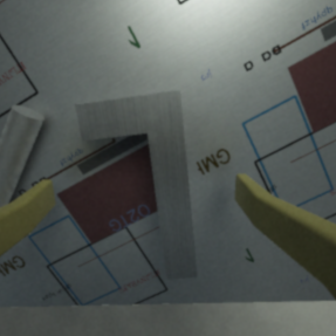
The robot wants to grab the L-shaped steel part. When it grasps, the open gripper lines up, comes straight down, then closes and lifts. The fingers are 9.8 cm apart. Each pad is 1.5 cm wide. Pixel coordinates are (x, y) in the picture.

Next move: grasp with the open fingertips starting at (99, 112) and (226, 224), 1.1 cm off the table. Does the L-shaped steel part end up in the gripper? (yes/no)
no
